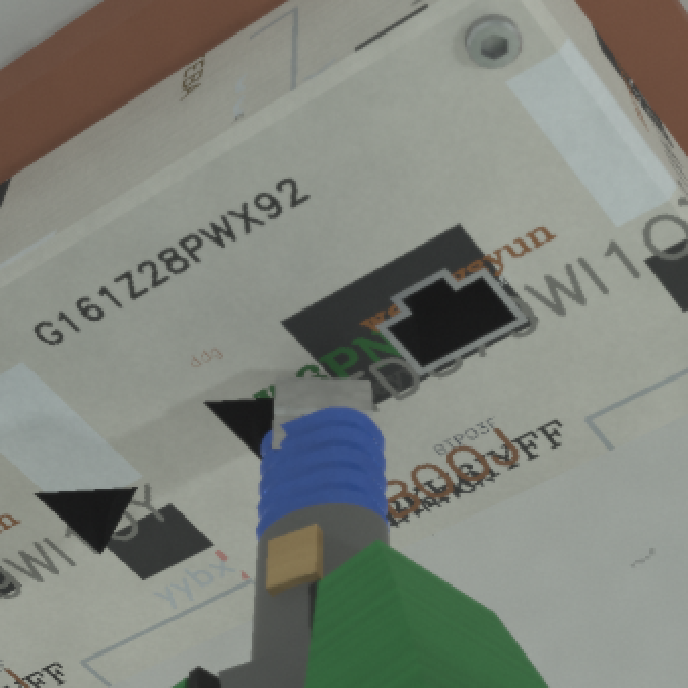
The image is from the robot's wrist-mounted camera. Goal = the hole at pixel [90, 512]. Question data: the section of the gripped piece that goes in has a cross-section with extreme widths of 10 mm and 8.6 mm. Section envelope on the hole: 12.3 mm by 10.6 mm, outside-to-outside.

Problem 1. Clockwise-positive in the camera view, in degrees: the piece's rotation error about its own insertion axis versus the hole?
7°
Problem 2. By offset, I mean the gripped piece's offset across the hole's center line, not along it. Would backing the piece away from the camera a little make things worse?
No
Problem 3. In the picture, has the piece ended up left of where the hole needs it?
No
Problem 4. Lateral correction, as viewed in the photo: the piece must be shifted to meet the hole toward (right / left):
Left
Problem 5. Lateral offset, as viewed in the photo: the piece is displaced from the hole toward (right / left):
Right
